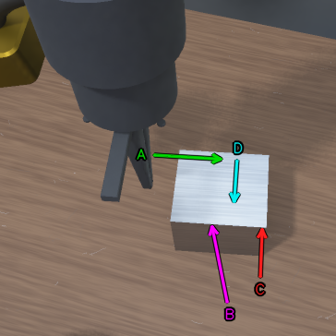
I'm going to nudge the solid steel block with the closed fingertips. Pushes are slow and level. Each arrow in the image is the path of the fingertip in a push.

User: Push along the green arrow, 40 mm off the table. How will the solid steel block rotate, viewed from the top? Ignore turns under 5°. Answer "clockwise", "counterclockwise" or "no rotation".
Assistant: clockwise
